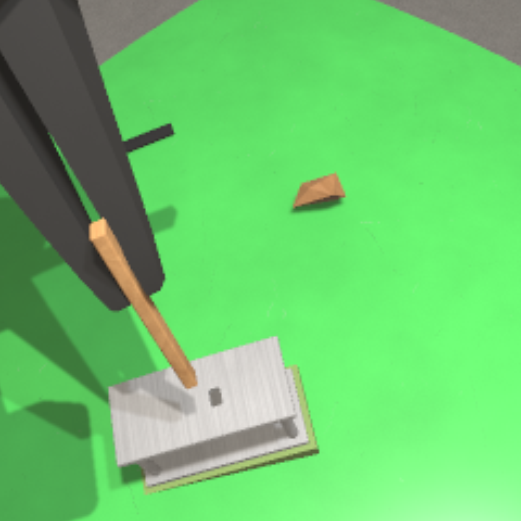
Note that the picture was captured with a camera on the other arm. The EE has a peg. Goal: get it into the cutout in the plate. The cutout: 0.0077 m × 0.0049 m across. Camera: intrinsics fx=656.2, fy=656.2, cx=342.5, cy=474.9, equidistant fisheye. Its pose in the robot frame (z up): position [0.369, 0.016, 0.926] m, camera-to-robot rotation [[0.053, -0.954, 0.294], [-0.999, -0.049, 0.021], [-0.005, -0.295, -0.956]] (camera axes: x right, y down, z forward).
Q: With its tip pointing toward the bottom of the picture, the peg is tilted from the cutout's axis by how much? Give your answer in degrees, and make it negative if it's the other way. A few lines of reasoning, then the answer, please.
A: Tip at (190, 379)
50 mm back along its center line: (130, 284)
If it were straight, that would be at (134, 307)
The difference has a component of 26.2 px toward the top of the picture
At about 3.07 px/mm, that's 26.2 / 3.07 = 8.5 mm
Its rear end leans asin(8.5 / 50) = 10° that way, so its tip points toward the bottom of the picture
=> +10
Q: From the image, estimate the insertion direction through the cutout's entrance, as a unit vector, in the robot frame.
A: [0.03, -0.10, -0.99]
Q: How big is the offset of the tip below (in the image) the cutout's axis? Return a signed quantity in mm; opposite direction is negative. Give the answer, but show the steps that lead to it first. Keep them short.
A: Tip at (190, 379), cutout at (215, 396)
Gap along the axis ≈ 29.7 mm
Pushed straight in, it lands at (214, 410)
Its miss has a component of 13.8 px toward the bottom of the picture
Scale that way ≈ 2.42 px/mm
Offset = 13.8 / 2.42 = 5.7 mm
=> +5.7
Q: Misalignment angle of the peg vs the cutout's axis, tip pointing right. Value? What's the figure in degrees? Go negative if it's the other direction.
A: +3
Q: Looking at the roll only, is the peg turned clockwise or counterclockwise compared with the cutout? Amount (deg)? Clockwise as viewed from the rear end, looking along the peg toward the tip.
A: Unclear from this view: probably between 4 deg clockwise and 26 deg counterclockwise. A closer look or another angle would help.
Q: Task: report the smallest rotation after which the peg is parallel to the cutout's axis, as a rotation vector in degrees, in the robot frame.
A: [4, -10, 1]
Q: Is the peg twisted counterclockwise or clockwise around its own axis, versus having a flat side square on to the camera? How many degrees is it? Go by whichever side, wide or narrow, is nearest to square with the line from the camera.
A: Unclear from this view: somewhere between 31 deg clockwise and 1 deg clockwise. I'd look again from closer, or from another side.
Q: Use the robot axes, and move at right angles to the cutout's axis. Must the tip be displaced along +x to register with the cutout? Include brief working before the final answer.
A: Move right ≈ -0.1 mm, along [0.05, -0.99, 0.10]
Move toward the bottom of the picture ≈ -5.7 mm, along [-1.00, -0.05, -0.02]
x: -0.1 × 0.05 + -5.7 × -1.0 = 5.7 mm
=> Yes
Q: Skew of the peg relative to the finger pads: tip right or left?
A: Left
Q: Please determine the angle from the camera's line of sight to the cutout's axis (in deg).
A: 28 deg
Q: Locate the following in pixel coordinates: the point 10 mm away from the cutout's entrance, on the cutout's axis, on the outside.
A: (207, 386)
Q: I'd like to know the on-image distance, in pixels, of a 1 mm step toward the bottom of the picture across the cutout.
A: 2.4
